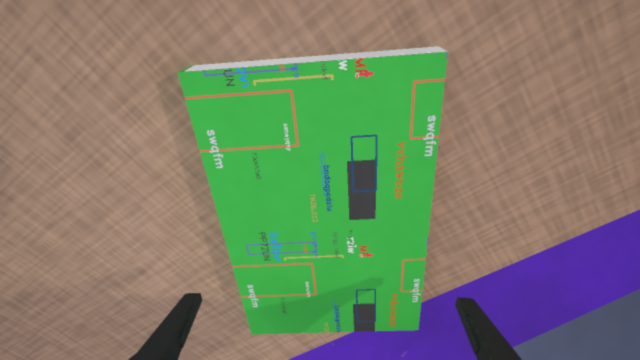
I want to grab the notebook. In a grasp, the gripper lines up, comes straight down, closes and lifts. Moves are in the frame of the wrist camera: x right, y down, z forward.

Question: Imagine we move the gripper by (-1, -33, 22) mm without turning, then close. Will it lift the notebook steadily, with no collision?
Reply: Yes.

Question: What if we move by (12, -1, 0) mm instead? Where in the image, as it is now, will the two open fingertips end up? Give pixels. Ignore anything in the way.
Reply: (231, 293) and (485, 297)

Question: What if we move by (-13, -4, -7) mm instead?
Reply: (162, 291) and (429, 295)

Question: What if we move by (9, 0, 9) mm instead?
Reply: (228, 289) and (466, 293)
